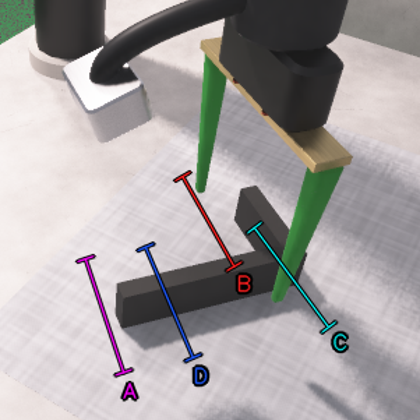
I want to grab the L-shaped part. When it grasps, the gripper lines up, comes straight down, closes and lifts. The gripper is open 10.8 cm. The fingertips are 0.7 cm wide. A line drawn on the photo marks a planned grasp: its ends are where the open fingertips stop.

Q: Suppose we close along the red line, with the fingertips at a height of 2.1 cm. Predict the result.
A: A finger hits the L-shaped part on the way in.
